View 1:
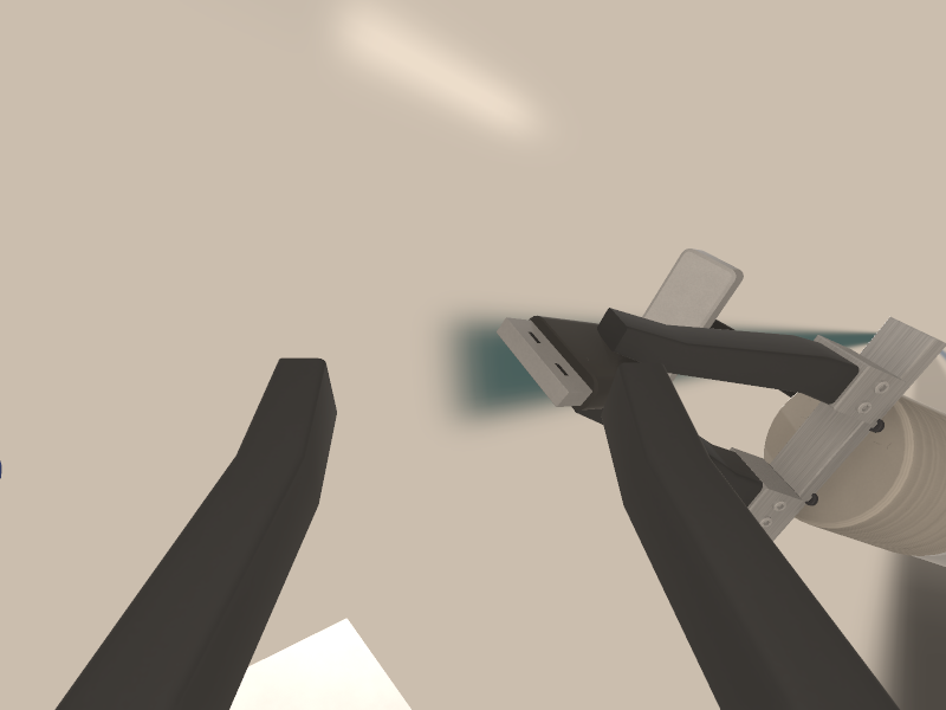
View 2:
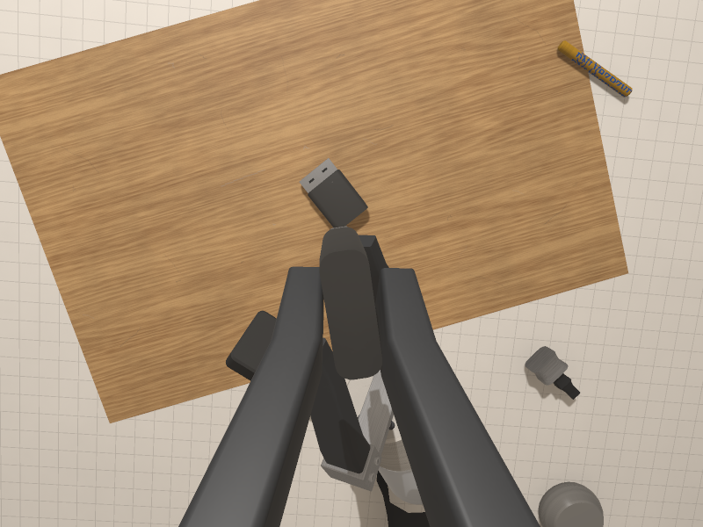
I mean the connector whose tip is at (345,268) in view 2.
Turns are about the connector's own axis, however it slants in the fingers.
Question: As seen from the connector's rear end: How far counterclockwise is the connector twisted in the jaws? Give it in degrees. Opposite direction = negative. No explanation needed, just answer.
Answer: +10
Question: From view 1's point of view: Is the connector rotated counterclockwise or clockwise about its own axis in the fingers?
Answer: clockwise
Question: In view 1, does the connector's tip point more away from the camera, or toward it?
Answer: toward
